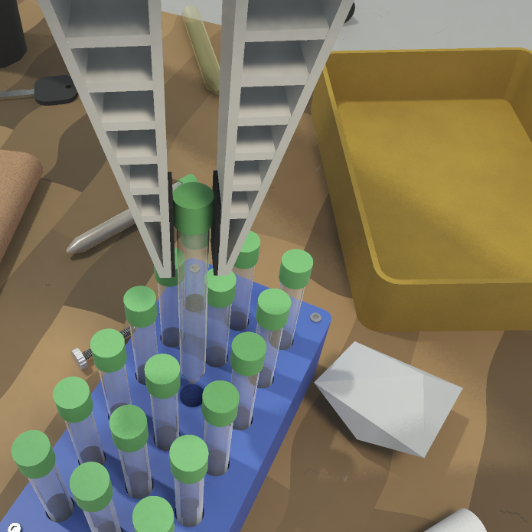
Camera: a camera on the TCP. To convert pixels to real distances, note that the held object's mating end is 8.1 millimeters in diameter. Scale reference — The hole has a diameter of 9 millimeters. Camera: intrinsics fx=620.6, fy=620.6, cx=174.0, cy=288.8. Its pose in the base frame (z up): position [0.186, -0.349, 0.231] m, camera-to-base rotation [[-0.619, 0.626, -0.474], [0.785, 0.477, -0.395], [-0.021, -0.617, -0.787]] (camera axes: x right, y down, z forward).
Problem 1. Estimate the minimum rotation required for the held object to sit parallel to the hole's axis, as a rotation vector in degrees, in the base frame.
[-2, 3, 0]
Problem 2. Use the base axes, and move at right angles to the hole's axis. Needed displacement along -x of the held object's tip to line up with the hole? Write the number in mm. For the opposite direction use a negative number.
+0.5
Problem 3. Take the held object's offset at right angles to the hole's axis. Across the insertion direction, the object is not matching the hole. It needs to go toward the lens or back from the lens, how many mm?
Back from the lens, 0.8 mm.
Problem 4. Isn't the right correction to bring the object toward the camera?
No
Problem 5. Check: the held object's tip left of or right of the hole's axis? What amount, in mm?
Right, 0.1 mm
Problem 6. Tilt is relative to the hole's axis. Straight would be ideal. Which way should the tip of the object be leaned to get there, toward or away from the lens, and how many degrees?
Away from the lens, 3°
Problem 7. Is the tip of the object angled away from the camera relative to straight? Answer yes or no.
no
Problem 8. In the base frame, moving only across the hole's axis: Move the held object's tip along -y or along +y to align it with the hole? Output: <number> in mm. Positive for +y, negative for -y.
-0.5
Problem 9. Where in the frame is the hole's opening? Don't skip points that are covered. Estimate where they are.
(192, 395)
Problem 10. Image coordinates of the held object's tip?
(192, 381)
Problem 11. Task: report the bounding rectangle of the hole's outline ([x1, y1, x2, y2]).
[179, 384, 205, 407]
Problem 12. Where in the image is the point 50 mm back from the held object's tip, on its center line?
(193, 280)
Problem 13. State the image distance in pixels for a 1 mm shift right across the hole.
2.9
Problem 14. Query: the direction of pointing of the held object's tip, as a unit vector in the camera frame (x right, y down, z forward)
[0.02, 0.66, 0.75]
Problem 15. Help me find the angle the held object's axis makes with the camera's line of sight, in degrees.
33°
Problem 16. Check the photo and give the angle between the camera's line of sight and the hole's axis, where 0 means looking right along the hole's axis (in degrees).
28°
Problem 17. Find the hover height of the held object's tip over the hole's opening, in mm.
10.9 mm
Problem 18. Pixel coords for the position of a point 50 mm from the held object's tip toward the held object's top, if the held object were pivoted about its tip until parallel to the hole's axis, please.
(193, 288)
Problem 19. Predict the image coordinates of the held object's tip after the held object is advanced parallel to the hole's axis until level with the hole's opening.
(192, 397)
